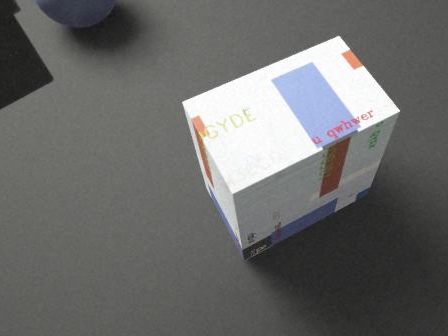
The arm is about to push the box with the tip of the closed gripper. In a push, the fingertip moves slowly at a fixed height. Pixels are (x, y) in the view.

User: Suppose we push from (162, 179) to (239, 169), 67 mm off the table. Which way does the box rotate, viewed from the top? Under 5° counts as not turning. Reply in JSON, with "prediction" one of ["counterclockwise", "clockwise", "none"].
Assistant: {"prediction": "counterclockwise"}
